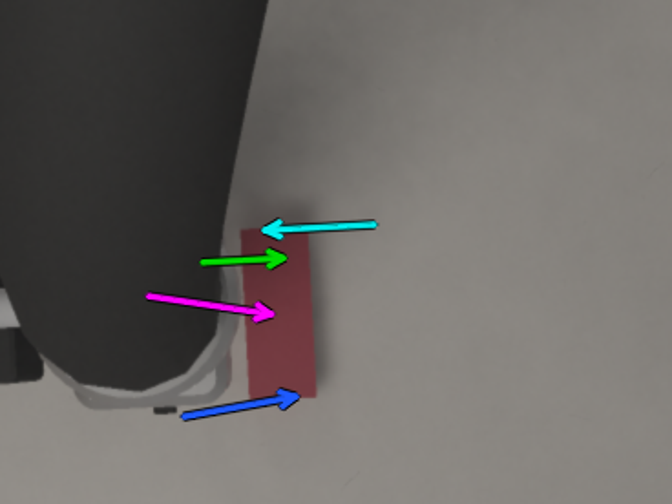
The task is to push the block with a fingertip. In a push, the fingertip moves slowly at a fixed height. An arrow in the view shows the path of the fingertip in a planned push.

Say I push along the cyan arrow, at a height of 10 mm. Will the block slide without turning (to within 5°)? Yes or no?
No
